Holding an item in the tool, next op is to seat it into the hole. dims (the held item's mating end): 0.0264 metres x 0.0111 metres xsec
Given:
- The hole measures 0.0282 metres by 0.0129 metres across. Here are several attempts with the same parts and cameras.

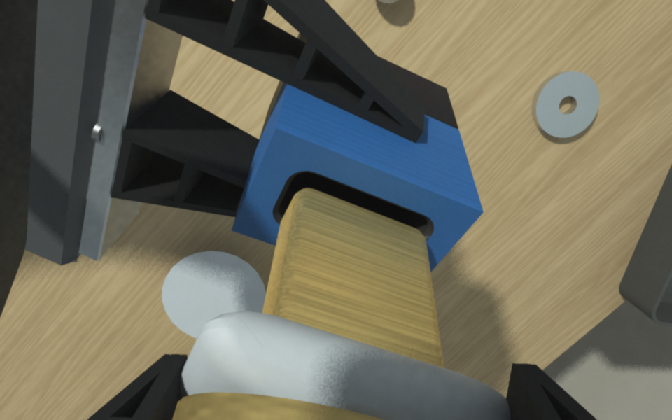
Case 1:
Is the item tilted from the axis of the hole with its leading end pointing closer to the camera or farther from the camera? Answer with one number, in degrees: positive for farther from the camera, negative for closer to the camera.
0
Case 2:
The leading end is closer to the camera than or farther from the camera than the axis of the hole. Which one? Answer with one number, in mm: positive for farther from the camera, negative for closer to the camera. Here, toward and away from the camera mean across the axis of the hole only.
0
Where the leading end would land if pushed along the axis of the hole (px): (353, 220)
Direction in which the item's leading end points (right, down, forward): [0.05, -0.64, 0.76]
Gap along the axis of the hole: 2 mm

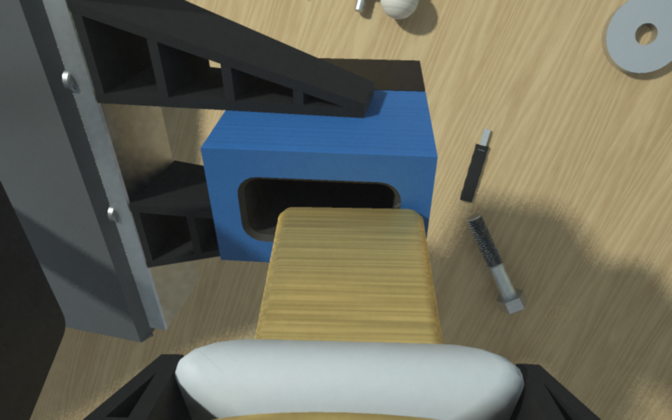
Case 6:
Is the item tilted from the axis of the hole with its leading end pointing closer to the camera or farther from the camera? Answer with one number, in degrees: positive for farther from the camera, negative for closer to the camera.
-4
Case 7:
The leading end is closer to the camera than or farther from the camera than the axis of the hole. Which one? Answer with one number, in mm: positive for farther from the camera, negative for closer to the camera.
2
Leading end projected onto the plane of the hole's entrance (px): (350, 226)
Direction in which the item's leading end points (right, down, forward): [0.03, -0.64, 0.77]
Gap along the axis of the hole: 1 mm

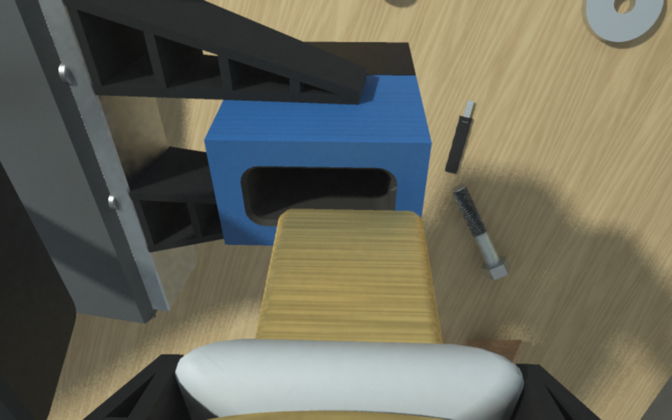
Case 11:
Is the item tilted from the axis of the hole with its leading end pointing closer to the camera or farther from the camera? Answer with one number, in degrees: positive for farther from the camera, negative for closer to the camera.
0
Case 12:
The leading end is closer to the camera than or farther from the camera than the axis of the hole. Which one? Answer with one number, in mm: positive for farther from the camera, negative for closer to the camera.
2
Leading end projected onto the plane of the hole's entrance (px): (350, 209)
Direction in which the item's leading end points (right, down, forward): [0.03, -0.63, 0.78]
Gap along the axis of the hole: 7 mm

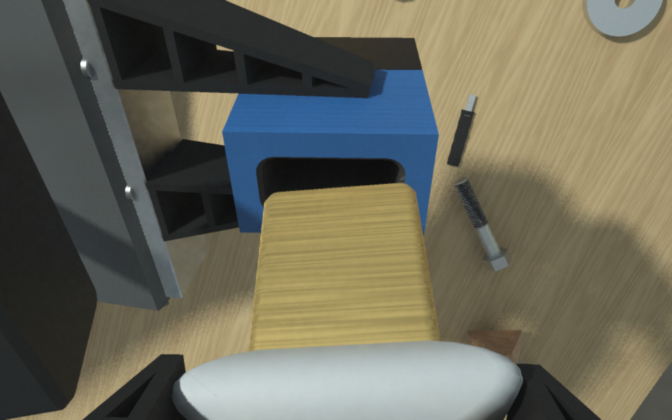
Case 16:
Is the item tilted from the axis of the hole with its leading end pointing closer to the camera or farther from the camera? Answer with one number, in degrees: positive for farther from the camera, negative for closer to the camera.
-10
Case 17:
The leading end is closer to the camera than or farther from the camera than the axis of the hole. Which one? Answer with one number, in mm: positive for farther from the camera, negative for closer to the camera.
-5
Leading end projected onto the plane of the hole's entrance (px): (342, 168)
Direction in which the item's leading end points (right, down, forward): [-0.02, -0.76, 0.65]
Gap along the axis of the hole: 12 mm

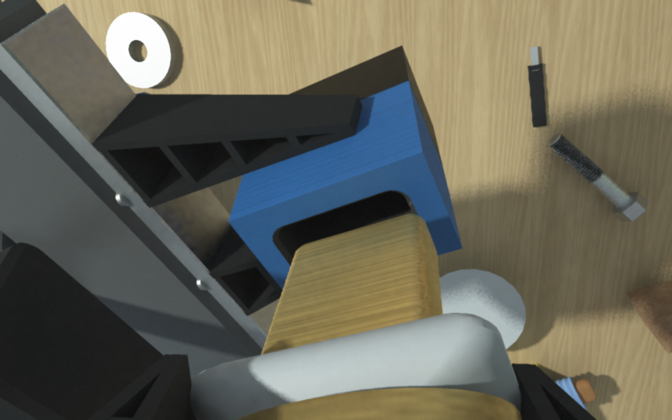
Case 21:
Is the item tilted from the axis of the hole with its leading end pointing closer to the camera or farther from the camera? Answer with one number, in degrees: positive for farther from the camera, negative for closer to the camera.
9
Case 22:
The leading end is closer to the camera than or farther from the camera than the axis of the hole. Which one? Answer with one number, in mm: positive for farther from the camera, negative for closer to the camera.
-1
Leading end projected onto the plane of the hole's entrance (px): (364, 230)
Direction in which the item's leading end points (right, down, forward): [0.12, -0.51, 0.85]
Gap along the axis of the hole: 6 mm

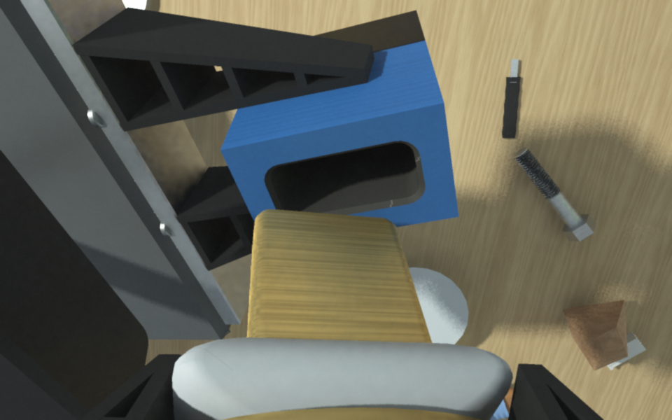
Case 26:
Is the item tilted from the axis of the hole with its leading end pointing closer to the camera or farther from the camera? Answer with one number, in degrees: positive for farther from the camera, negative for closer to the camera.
2
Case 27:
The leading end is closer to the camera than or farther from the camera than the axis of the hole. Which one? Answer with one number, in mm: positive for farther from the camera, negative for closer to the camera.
7
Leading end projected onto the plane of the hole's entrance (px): (325, 209)
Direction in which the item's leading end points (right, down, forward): [-0.10, -0.60, 0.79]
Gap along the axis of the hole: 8 mm

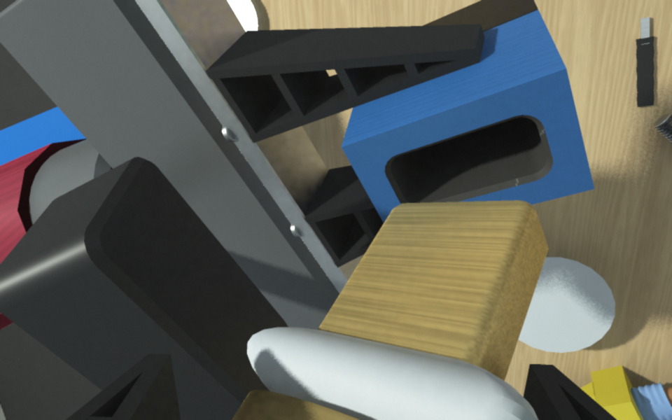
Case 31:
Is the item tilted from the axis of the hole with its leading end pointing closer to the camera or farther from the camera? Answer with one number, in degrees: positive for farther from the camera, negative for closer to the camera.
-5
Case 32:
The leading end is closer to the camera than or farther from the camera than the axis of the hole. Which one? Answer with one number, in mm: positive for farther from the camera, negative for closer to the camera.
2
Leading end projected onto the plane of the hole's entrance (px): (463, 177)
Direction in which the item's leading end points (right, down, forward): [0.49, -0.67, 0.56]
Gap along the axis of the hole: 14 mm

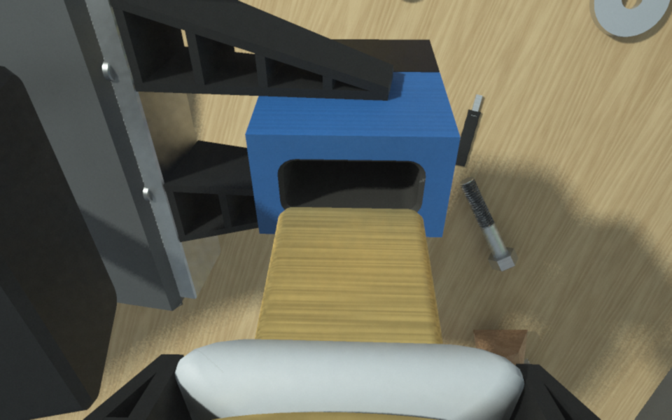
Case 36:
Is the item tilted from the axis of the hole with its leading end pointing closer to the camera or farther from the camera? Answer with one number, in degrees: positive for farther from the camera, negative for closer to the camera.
0
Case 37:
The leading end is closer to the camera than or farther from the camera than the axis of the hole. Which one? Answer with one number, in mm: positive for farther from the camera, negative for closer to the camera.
0
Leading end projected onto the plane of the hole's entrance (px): (351, 189)
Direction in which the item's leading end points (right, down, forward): [0.03, -0.64, 0.77]
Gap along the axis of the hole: 12 mm
